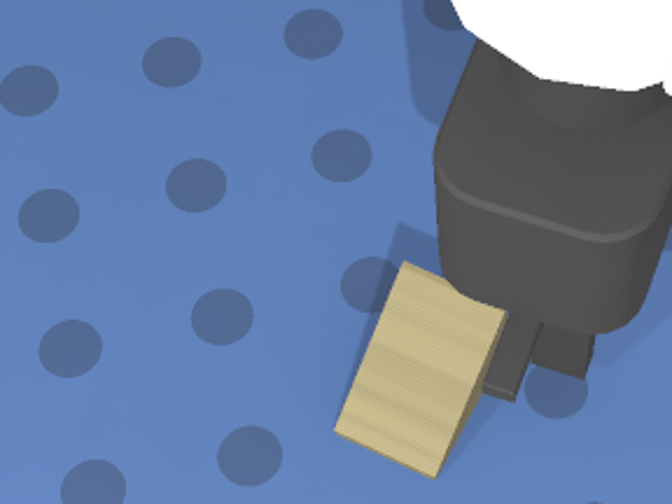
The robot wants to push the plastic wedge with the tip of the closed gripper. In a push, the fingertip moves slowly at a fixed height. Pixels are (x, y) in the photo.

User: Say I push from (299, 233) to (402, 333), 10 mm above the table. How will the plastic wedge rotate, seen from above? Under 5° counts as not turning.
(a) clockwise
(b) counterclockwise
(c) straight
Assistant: c
